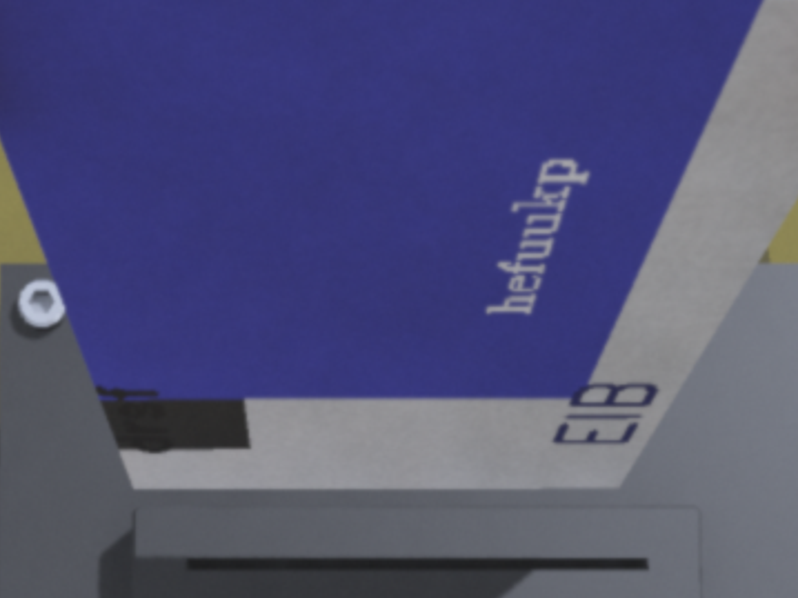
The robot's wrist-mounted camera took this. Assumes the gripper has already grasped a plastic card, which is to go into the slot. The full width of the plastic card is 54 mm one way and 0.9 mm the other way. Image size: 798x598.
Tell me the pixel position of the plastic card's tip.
(375, 485)

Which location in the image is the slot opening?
(417, 564)

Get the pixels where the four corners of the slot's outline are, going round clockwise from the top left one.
(194, 558), (640, 558), (640, 569), (194, 569)

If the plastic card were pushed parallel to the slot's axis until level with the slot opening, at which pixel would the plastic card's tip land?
(372, 507)

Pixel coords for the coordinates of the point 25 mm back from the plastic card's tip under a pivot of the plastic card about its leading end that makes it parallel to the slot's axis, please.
(389, 402)

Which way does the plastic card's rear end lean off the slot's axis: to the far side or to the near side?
Far side

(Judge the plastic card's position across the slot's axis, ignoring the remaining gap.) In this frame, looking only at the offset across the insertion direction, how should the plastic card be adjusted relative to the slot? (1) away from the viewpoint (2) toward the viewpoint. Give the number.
2

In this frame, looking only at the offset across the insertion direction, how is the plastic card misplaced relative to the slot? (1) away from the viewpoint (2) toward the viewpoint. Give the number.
1

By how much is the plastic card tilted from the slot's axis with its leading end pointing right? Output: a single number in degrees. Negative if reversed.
1

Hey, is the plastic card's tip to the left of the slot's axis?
Yes

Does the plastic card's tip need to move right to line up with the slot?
Yes
